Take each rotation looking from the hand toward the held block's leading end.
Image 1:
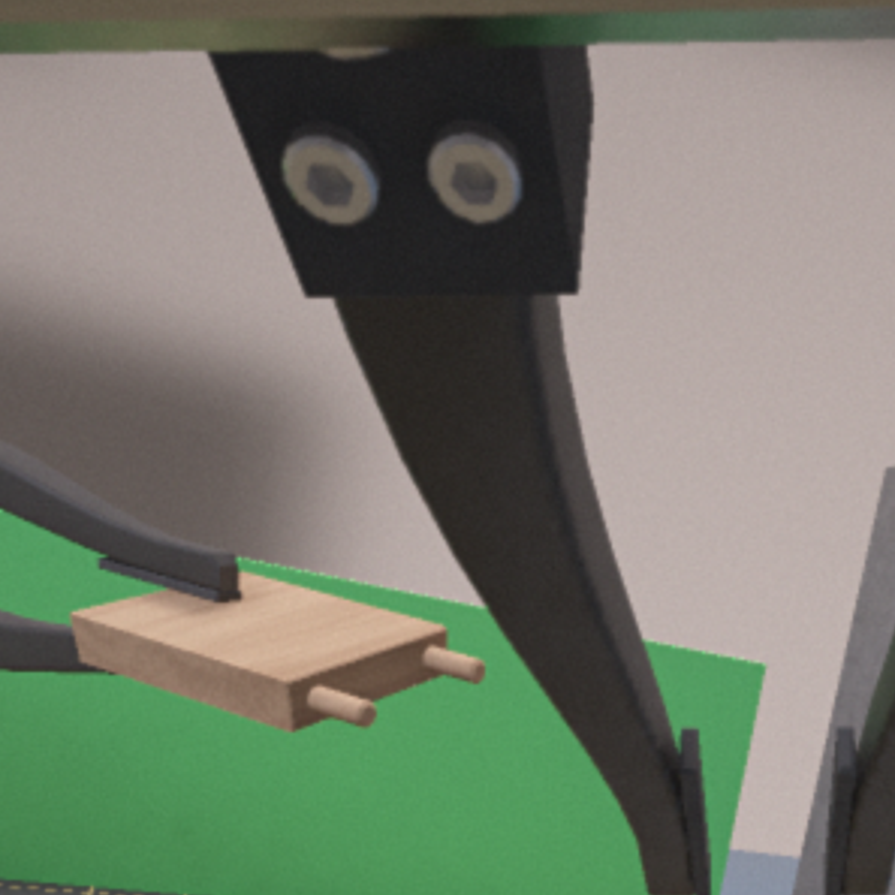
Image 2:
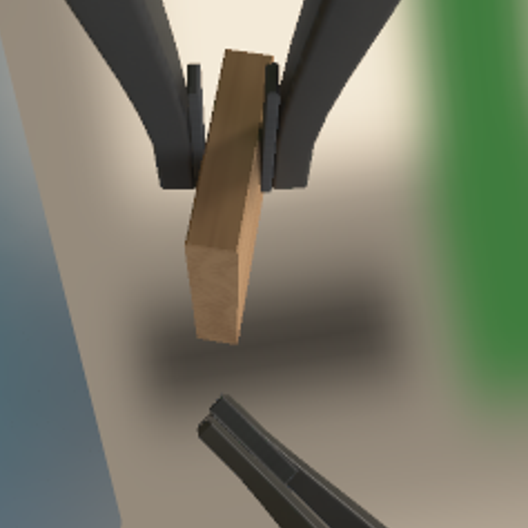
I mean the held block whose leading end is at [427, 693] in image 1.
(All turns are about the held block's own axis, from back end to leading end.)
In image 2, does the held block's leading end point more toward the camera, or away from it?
Away

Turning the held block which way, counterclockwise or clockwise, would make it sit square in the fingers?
Counterclockwise

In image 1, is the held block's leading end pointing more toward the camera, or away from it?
Toward
